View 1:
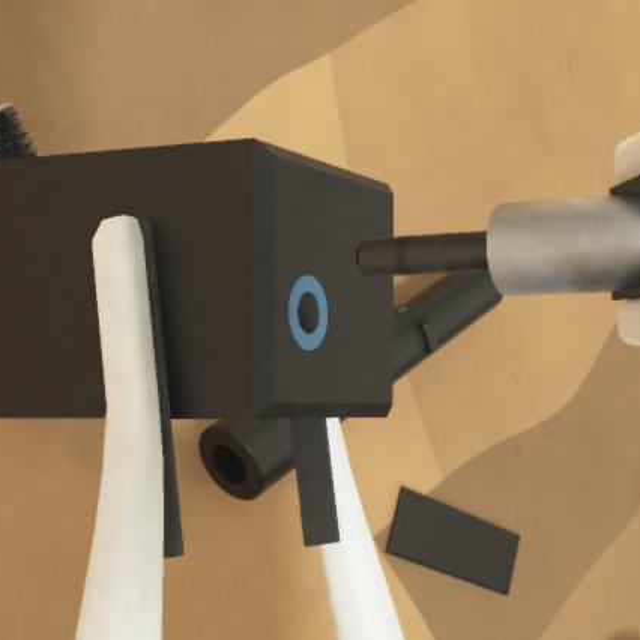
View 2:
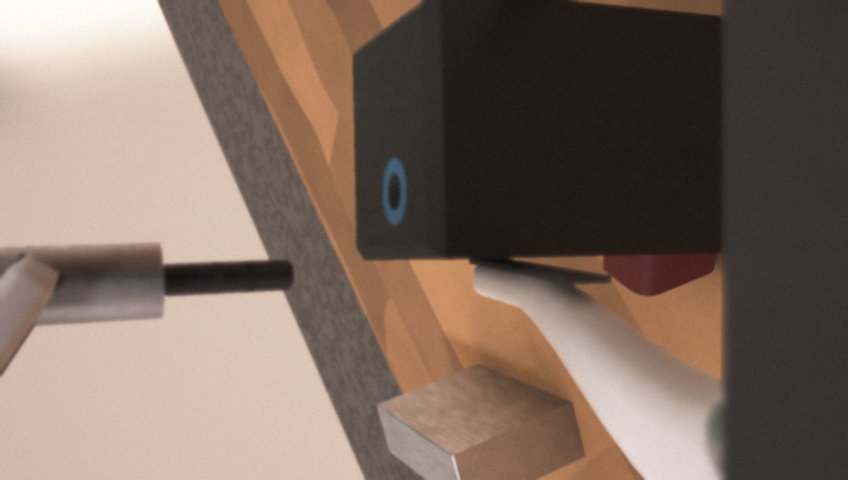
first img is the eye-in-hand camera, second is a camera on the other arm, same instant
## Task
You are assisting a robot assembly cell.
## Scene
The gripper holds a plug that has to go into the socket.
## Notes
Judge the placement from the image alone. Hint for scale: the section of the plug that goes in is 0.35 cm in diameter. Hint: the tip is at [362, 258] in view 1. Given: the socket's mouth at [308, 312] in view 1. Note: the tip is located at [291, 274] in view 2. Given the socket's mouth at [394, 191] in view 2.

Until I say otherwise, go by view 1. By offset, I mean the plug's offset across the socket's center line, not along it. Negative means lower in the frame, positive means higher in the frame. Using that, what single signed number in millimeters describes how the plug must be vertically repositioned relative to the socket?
-5 mm
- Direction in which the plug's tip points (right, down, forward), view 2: [0.93, -0.03, 0.37]
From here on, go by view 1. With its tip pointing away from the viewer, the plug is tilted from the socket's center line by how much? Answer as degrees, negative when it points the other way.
1
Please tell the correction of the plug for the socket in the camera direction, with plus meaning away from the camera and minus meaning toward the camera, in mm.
+9 mm
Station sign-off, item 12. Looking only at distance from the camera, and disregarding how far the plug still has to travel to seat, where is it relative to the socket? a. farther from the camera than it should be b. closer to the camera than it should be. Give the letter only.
b
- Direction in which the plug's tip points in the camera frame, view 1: [-0.93, 0.02, 0.37]
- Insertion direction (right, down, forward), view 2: [0.93, -0.01, 0.37]
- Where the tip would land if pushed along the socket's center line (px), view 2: [384, 271]
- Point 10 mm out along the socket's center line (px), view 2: [307, 191]
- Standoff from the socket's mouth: 11 mm
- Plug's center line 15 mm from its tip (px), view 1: [516, 249]
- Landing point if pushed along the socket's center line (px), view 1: [258, 262]
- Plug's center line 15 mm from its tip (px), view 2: [150, 280]
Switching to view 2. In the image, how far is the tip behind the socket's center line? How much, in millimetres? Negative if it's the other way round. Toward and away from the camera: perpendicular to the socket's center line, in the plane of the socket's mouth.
4
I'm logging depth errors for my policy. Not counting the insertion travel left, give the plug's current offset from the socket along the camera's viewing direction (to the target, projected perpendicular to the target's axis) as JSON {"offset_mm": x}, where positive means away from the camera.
{"offset_mm": 4}
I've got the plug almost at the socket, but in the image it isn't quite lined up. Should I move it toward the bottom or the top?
top
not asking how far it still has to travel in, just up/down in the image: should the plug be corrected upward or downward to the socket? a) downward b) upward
b
